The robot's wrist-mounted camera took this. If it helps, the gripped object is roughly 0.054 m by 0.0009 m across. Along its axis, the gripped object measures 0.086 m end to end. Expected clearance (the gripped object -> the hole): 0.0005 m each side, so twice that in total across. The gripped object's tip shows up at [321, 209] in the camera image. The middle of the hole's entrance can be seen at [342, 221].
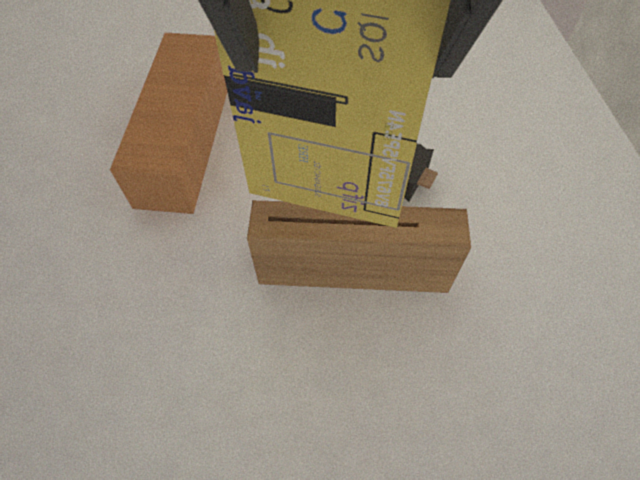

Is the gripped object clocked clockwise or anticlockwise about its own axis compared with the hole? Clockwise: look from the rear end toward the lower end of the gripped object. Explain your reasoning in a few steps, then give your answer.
Across its lower end, its midline runs from [253, 193] to [392, 226]
Matched to the hole, that would run from [249, 206] to [394, 212]
So it's rolled about 13° clockwise
Final answer: clockwise

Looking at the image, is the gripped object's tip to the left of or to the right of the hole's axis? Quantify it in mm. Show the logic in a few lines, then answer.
Lower end at [321, 209], hole at [342, 221]
Gap along the axis ≈ 7.2 mm
Pushed straight in, it lands at [321, 220]
Its miss has a component of 21.1 px to the left
Scale that way ≈ 2.74 px/mm
Offset = 21.1 / 2.74 = 7.7 mm
Final answer: 7.7 mm left

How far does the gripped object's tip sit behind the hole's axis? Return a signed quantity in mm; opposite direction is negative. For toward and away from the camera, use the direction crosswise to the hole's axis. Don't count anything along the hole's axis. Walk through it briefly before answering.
Lower end at [321, 209], hole at [342, 221]
Gap along the axis ≈ 7.2 mm
Pushed straight in, it lands at [321, 220]
Its miss has a component of 0.5 px away from the viewer
Scale that way ≈ 2.3 px/mm
Offset = 0.5 / 2.3 = 0.2 mm
Final answer: +0.2

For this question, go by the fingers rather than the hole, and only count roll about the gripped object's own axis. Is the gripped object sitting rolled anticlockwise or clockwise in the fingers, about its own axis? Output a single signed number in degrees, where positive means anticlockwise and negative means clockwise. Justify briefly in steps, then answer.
Across its lower end, its midline runs from [253, 193] to [392, 226]
Square in the fingers, that would run from [249, 206] to [394, 212]
So it's rolled about 13° clockwise
Final answer: -13
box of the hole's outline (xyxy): [269, 216, 417, 226]
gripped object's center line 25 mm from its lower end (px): [321, 164]
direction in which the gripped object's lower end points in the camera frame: [0.01, 0.51, 0.86]
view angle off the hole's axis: 33 degrees
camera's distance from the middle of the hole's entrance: 18.4 cm
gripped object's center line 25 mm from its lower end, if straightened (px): [321, 164]
